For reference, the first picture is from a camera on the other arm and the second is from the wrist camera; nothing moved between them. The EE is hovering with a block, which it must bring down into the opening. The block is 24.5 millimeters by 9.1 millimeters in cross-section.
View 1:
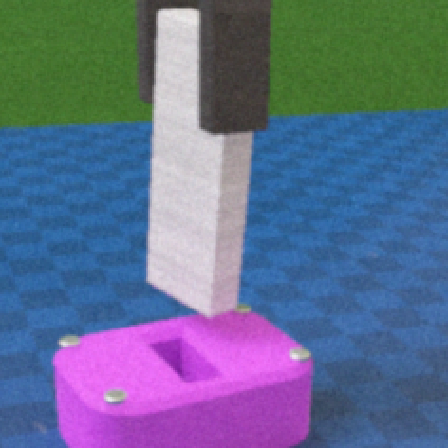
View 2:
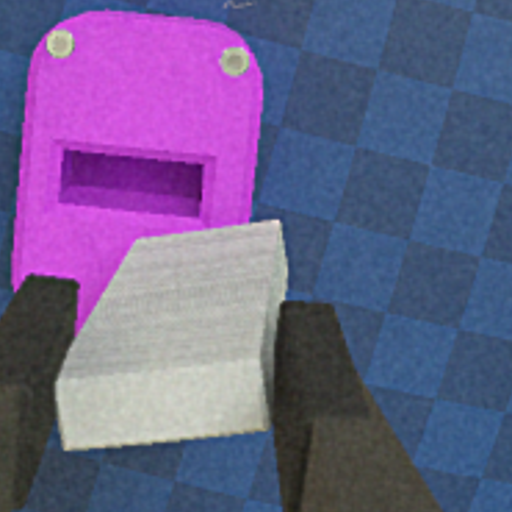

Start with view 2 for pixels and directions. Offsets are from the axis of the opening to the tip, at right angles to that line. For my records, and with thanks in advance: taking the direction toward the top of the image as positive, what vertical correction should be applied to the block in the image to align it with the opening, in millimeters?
+10.2 mm
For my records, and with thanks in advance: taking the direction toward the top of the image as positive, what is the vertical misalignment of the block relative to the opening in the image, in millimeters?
-10.2 mm
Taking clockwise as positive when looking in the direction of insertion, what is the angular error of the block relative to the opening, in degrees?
-15°
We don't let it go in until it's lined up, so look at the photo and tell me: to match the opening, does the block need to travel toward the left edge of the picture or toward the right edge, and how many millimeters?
Toward the left edge, 14.4 mm
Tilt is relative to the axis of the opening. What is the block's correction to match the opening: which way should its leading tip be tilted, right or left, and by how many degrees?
Left, 5 degrees
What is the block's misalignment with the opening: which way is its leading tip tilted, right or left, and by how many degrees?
Right, 5 degrees
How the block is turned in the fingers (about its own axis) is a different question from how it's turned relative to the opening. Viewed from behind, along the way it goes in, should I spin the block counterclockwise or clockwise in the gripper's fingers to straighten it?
clockwise
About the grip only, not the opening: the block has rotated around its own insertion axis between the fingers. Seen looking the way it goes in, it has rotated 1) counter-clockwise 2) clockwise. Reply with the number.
1
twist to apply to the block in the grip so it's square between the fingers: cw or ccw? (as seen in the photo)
cw
